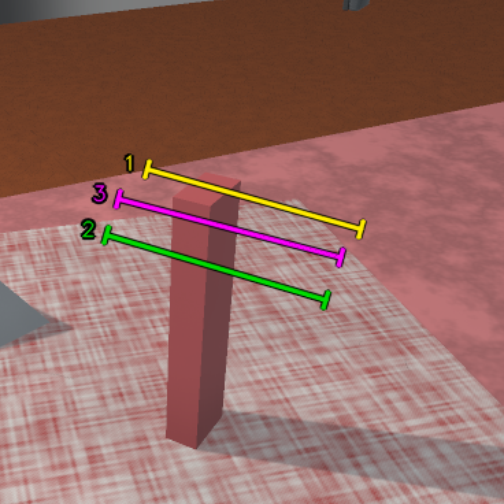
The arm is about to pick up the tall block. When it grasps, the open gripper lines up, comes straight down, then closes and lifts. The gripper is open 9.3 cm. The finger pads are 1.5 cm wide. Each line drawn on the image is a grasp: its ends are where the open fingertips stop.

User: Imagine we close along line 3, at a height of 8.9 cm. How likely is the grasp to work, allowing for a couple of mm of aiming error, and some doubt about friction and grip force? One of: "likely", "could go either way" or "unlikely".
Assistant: likely
